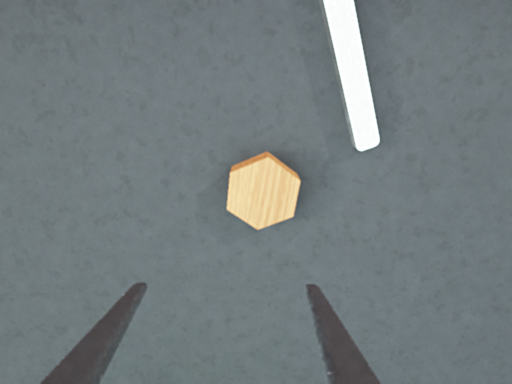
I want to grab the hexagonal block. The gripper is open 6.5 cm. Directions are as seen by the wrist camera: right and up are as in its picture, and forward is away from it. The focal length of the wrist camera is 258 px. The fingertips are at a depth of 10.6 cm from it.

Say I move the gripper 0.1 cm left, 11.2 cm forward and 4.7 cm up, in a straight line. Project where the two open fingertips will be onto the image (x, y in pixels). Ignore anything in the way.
(201, 182) and (278, 183)

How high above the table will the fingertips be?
-0.1 cm

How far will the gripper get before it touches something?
About 10.3 cm

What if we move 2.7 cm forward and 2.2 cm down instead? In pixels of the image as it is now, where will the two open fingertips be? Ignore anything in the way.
(169, 310) and (295, 311)

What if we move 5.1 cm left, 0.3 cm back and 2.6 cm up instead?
(15, 223) and (179, 225)
